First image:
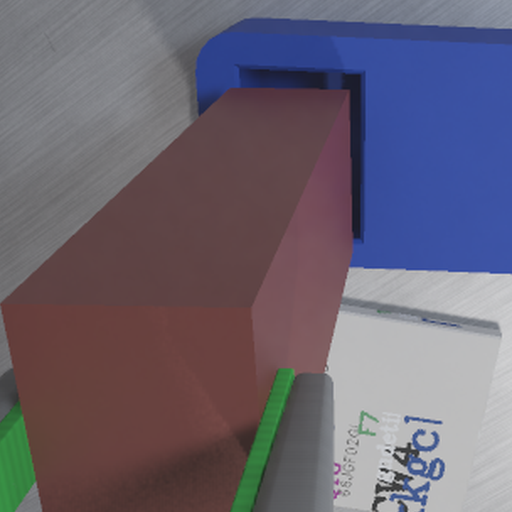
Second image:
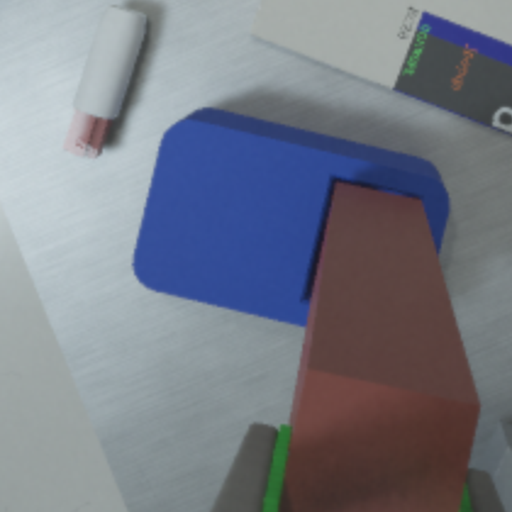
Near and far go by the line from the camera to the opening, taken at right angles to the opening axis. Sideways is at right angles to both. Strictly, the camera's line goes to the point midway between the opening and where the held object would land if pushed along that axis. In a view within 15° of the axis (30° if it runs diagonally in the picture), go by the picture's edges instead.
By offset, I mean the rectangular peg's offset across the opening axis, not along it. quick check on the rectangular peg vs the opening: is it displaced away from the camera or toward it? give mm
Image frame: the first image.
away from the camera, 2 mm

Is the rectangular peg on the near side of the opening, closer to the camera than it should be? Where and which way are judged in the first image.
No

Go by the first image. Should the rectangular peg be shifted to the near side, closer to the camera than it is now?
Yes
